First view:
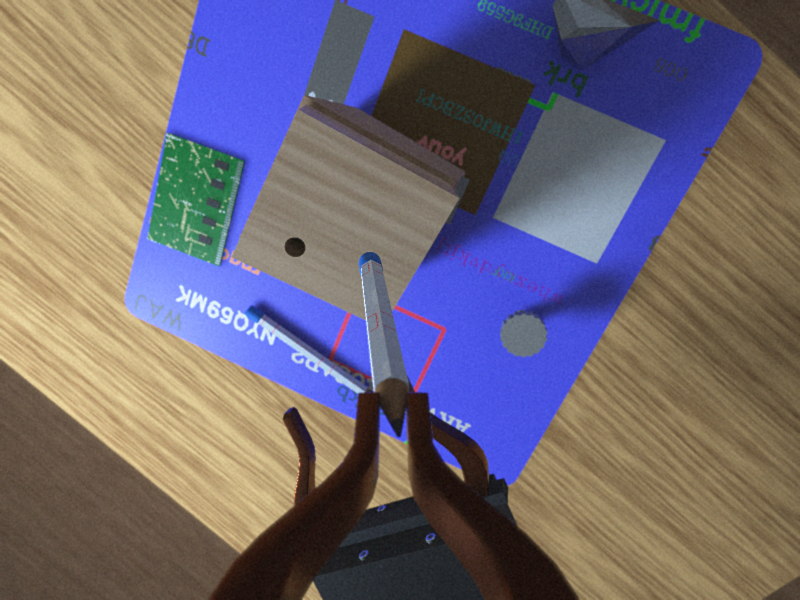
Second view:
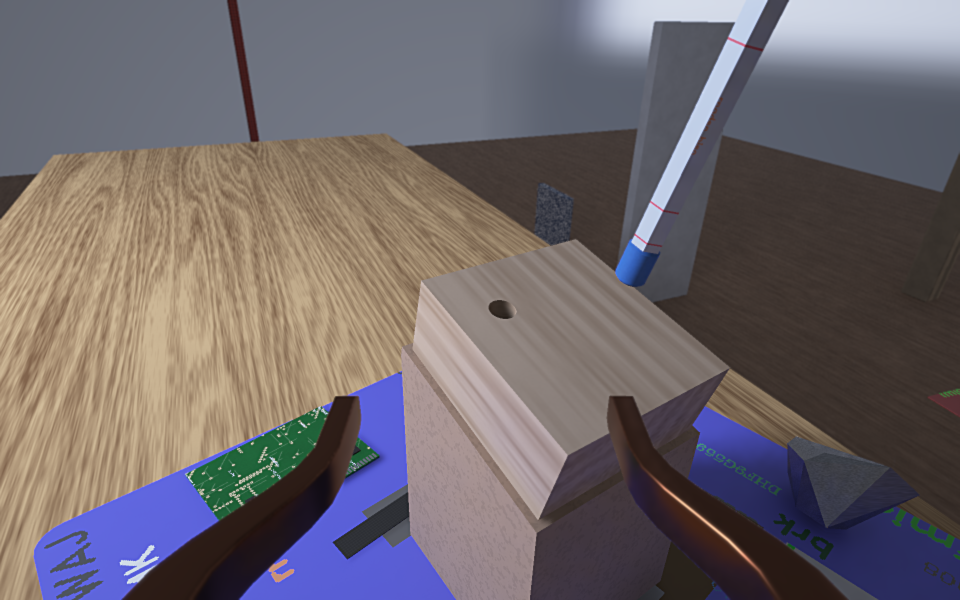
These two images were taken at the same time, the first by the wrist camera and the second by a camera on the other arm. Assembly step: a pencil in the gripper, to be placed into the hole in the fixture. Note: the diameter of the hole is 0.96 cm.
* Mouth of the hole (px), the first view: (295, 247)
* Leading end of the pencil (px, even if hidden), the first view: (369, 261)
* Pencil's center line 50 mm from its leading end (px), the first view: (377, 305)
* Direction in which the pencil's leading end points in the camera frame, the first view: [-0.09, -0.35, 0.93]
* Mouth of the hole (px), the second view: (502, 309)
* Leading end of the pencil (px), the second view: (629, 279)
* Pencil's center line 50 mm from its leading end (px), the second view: (710, 114)
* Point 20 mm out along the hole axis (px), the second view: (514, 261)
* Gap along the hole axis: 29 mm
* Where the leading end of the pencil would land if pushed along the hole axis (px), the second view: (599, 348)
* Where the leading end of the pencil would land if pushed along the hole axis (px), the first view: (369, 241)
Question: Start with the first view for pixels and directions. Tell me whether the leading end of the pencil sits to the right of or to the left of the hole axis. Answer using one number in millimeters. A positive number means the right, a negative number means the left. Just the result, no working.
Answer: 33
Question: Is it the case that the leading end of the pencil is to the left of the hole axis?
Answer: No
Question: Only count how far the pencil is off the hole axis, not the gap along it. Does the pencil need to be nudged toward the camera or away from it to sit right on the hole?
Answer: Away from it
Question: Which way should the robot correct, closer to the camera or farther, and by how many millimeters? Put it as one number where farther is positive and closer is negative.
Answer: +10 mm
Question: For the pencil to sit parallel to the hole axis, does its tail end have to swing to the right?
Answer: No
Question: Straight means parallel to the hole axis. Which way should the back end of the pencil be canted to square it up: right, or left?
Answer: It should be canted left.
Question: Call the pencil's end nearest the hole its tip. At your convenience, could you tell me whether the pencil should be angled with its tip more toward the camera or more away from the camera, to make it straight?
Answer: Toward
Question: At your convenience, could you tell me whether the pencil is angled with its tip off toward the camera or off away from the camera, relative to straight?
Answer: Away
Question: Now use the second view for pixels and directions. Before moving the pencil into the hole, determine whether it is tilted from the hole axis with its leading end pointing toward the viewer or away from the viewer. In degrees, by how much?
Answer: Toward, 2°
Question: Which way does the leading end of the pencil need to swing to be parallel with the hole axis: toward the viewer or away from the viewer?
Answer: Away
